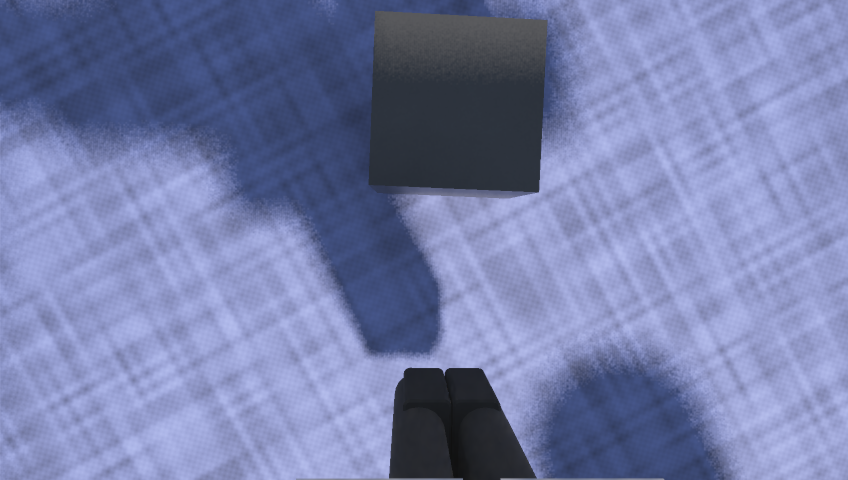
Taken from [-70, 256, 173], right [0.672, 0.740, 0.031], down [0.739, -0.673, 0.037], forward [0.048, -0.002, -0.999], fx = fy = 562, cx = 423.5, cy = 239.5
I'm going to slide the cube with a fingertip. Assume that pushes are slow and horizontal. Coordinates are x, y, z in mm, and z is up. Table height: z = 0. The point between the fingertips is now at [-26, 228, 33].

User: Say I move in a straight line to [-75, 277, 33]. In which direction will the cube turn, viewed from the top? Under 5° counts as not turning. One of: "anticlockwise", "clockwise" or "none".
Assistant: none

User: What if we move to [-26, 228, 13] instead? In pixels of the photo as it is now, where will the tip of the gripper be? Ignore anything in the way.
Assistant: [438, 394]

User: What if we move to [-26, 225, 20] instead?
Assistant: [431, 410]
